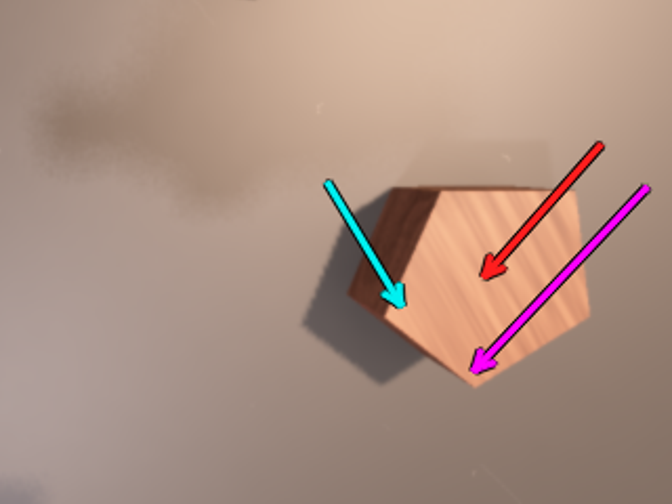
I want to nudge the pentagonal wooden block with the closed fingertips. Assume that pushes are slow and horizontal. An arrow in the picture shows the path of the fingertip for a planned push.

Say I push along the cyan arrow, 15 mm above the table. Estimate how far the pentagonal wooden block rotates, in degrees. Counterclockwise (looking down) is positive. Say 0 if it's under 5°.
18
